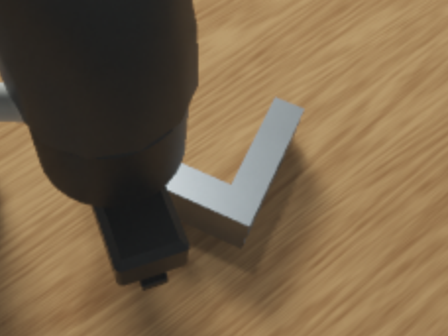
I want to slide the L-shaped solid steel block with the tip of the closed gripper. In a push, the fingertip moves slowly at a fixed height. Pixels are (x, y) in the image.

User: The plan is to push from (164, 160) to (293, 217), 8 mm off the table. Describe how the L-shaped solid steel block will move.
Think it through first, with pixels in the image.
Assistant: In the image, it goes mostly right.
The center of mass is at (225, 179). Projected to the push's height, it's at (223, 186).
The push's line passes through the center of mass.
Pushing right, through the center of mass, slides it with almost no turn.
Answer: It slides along with almost no turn.
